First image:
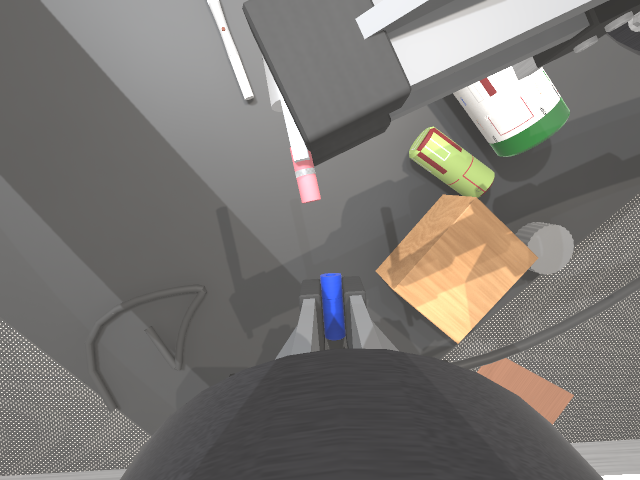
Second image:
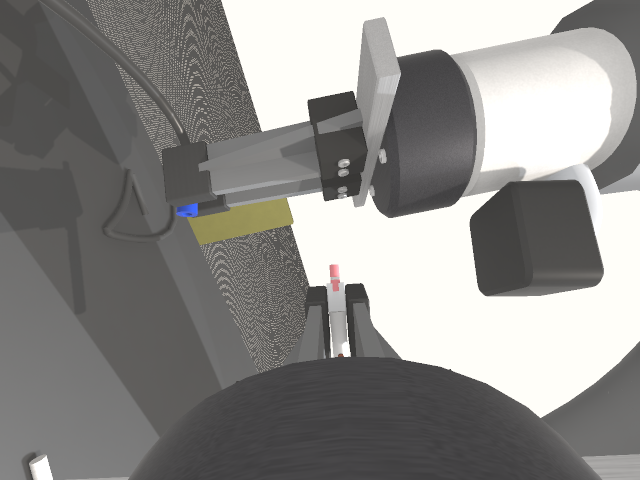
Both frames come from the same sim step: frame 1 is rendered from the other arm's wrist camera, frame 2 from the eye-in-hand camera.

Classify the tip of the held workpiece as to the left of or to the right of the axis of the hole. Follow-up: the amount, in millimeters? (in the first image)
3.3 mm left
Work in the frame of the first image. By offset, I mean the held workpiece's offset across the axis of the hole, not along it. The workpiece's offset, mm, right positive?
-3.3 mm
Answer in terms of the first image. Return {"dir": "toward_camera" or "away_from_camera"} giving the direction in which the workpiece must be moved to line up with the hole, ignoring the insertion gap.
{"dir": "away_from_camera"}
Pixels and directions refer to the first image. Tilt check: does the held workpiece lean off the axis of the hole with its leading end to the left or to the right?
Right
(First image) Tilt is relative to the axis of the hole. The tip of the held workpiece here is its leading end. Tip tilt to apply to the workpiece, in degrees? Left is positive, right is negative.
+8.0°
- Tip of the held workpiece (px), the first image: (311, 201)
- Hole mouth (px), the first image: (330, 274)
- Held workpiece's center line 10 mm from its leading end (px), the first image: (299, 147)
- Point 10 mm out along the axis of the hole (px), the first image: (328, 248)
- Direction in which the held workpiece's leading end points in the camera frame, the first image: [0.22, 0.97, 0.06]
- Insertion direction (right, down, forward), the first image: [0.08, 0.99, 0.07]
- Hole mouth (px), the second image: (187, 214)
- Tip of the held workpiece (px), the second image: (333, 264)
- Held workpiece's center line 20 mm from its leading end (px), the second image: (337, 316)
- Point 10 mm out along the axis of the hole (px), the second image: (186, 238)
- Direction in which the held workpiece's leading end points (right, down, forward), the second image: [-0.07, -1.00, 0.07]
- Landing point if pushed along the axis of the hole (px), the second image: (329, 205)
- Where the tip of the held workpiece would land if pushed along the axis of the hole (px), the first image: (321, 330)
